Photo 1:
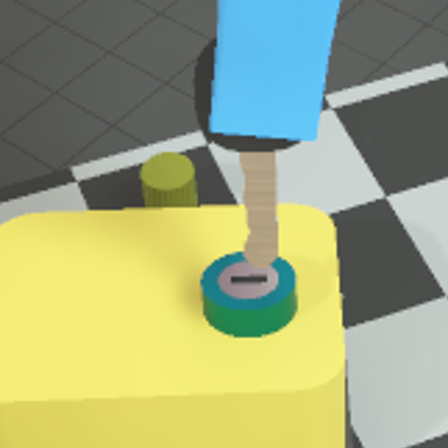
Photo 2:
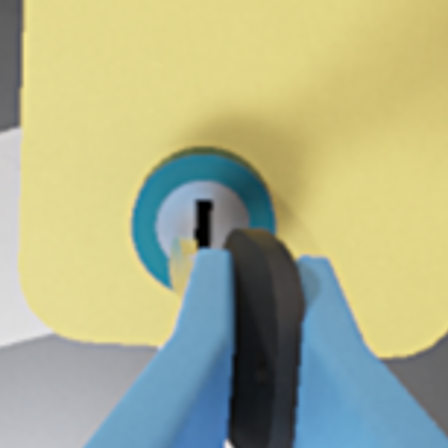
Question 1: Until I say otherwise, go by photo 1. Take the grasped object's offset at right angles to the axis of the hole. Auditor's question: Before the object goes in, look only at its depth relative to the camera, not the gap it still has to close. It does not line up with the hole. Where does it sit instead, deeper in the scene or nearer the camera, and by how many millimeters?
Nearer the camera, 3.7 mm
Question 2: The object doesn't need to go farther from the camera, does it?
Yes, it does.
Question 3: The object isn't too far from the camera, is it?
No, it isn't.
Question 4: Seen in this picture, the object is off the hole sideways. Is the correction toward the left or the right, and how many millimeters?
Toward the left, 3.0 mm
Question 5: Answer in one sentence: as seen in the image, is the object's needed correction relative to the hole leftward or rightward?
Its needed correction is leftward.
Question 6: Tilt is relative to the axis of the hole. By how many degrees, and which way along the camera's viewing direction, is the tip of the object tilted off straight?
14.8° toward the camera
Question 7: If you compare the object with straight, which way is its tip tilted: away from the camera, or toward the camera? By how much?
Toward the camera, 14.8 degrees
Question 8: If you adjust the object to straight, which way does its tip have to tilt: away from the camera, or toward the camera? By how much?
Away from the camera, 14.8 degrees
